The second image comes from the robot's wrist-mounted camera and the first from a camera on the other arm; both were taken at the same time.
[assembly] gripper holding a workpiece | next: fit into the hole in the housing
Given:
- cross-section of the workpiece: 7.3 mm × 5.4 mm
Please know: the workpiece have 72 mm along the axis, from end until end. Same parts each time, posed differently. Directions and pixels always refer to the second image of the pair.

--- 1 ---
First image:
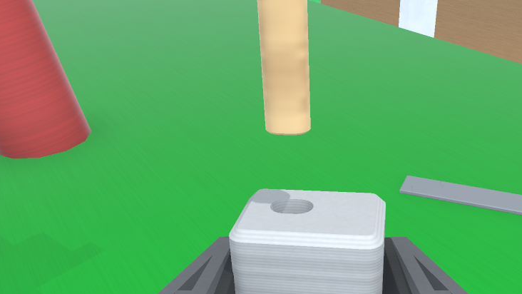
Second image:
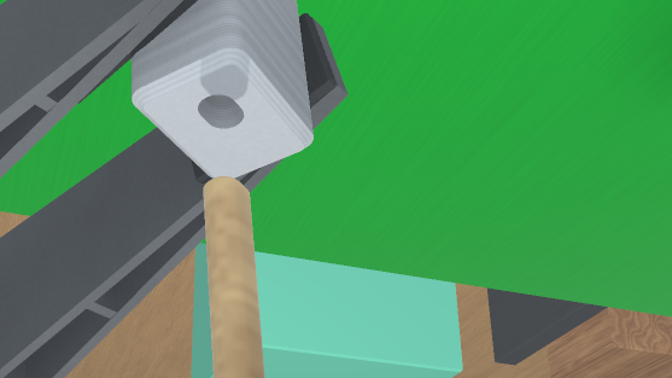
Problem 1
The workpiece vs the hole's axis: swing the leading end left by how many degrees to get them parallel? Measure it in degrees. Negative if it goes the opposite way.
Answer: 0

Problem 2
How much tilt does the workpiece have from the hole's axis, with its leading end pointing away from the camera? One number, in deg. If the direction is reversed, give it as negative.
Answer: 0

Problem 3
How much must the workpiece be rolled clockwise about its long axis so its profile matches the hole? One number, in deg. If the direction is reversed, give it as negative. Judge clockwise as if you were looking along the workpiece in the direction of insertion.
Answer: 0

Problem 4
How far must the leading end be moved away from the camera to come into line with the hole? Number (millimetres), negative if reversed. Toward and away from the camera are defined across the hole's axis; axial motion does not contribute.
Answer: 0
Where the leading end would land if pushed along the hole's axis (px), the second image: (221, 112)
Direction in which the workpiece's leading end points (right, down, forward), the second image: [-0.07, -0.89, 0.44]

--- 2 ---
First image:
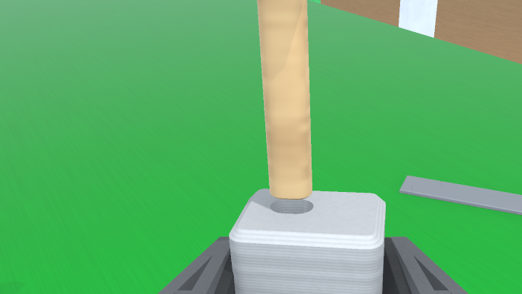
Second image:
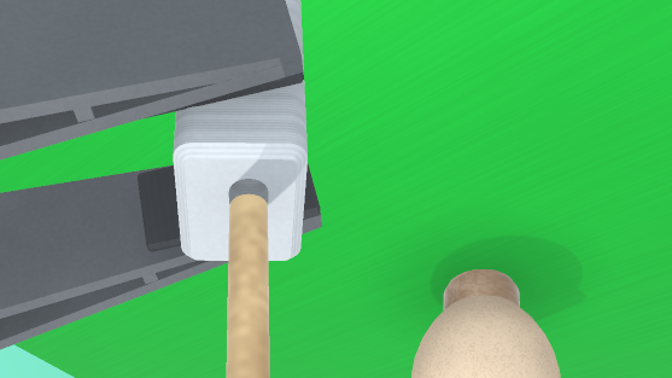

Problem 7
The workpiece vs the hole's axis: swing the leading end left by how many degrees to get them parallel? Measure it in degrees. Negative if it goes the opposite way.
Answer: 0

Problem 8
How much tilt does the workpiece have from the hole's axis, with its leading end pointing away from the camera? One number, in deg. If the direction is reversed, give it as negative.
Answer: 0

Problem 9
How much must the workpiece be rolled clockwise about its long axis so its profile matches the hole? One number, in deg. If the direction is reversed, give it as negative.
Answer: 0

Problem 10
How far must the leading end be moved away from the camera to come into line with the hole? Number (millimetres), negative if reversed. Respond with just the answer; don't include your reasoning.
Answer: 0
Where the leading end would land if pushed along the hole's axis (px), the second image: (248, 197)
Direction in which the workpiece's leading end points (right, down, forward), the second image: [-0.01, -0.83, 0.55]

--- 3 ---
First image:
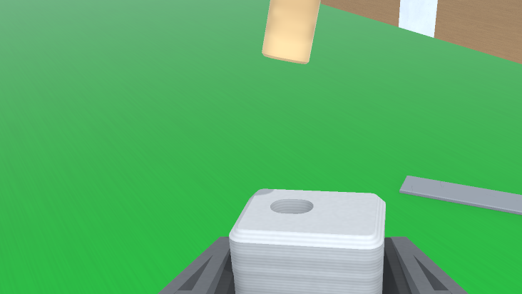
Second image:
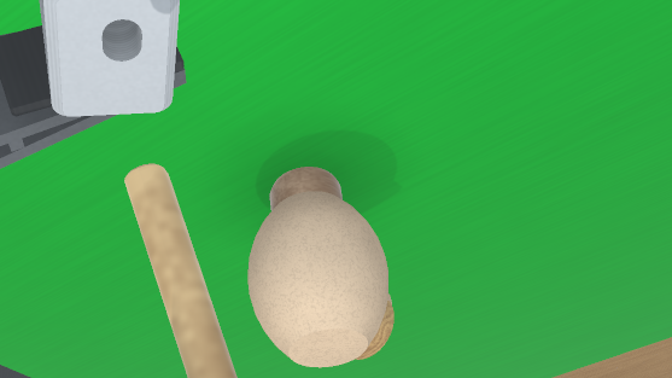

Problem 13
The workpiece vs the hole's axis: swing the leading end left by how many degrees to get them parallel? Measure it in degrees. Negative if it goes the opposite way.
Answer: -7

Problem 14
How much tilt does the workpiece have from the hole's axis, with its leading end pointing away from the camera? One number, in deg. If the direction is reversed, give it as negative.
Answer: -13

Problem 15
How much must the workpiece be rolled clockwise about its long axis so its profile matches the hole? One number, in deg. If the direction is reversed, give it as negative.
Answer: 23

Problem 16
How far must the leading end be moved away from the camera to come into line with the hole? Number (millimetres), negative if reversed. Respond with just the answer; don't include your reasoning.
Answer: 0
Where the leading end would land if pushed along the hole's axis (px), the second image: (122, 40)
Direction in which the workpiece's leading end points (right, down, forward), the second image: [-0.32, -0.91, 0.26]

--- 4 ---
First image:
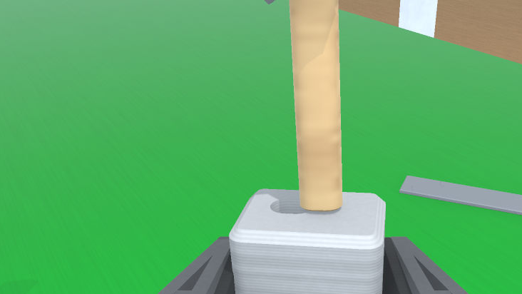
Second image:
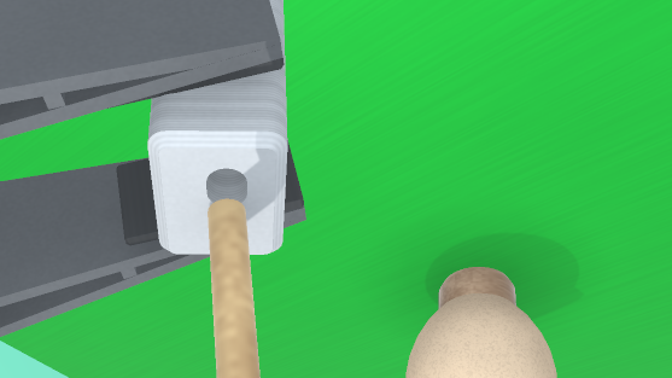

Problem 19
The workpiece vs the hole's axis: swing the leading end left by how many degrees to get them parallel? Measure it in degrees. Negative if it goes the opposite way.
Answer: -4

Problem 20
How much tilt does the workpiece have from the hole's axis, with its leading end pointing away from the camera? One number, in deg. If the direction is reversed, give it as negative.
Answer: 2

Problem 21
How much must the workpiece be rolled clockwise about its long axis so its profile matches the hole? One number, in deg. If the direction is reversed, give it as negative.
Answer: 0

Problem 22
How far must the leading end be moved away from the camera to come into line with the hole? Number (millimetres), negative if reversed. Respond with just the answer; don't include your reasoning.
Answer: -5
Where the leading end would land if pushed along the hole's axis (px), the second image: (226, 213)
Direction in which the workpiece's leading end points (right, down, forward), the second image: [-0.07, -0.82, 0.57]

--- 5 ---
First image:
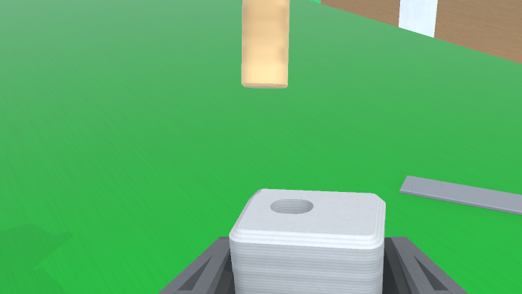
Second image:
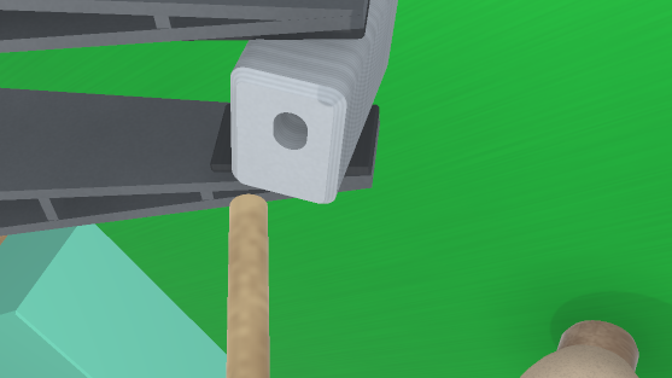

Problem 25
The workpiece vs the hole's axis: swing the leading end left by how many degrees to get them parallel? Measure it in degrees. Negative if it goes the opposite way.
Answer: -18

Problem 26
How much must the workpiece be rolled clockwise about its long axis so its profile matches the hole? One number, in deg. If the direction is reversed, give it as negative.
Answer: 0

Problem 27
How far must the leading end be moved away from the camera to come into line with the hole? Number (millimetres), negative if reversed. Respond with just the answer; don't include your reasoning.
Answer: 3
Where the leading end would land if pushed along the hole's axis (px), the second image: (292, 114)
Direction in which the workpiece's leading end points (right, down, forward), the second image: [-0.01, -0.83, 0.55]

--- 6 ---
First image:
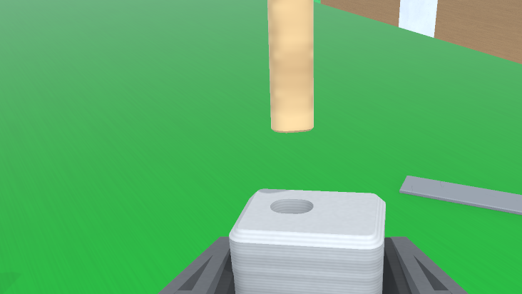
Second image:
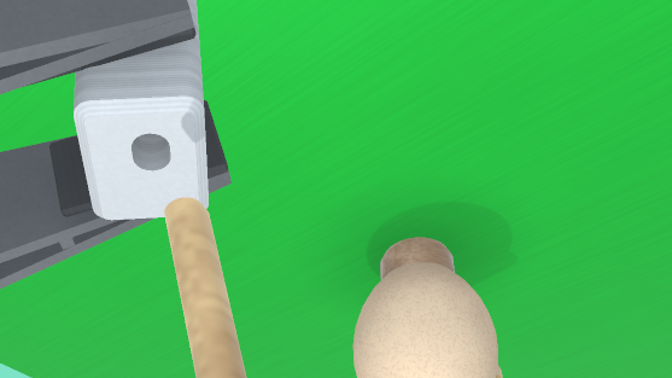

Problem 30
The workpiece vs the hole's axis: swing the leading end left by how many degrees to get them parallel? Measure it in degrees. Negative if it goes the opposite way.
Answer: -7

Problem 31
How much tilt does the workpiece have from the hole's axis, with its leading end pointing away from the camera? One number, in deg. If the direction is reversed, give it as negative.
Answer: 0

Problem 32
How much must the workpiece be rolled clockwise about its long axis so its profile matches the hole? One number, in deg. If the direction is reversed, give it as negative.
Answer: 28

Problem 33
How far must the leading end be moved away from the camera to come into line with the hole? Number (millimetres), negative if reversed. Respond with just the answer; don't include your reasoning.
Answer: 0
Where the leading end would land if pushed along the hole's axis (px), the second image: (183, 149)
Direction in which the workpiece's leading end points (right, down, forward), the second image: [-0.20, -0.82, 0.53]
